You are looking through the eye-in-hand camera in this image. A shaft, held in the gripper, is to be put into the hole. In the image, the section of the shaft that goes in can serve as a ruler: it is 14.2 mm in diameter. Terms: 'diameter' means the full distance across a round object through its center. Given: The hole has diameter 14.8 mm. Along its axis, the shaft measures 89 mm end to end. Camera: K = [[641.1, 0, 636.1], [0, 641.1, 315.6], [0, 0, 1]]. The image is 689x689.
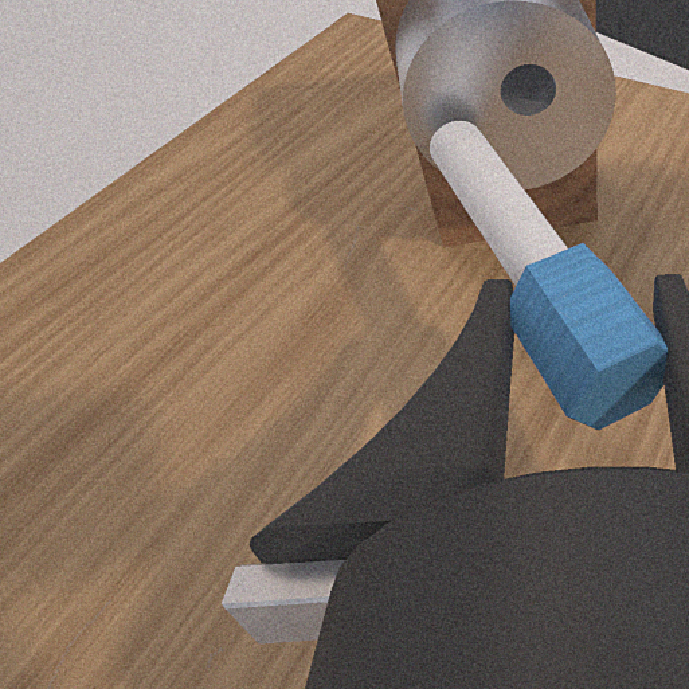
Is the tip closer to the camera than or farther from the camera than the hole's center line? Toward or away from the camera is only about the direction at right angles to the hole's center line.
farther

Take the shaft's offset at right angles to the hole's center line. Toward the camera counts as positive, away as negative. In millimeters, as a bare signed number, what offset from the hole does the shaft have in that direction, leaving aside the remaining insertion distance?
-6.9

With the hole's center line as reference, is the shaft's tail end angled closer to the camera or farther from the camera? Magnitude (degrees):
2 degrees farther

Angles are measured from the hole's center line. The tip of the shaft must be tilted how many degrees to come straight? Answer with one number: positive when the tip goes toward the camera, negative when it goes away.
-2°

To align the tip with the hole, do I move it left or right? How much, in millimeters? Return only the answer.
22.4 mm right

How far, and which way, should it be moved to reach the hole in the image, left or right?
22.4 mm right

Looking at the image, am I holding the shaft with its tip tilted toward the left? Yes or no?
Yes

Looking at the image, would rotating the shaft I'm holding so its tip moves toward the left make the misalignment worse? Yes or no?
Yes
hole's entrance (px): [528, 90]
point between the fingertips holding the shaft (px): [584, 295]
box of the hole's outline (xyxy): [500, 64, 556, 115]
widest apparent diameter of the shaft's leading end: 39 px
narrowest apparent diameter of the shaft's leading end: 32 px
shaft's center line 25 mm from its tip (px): [492, 196]
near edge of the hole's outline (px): [523, 64]
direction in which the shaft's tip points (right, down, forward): [-0.52, -0.68, 0.52]
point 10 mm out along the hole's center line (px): [536, 112]
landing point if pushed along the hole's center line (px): [451, 131]
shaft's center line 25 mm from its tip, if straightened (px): [466, 202]
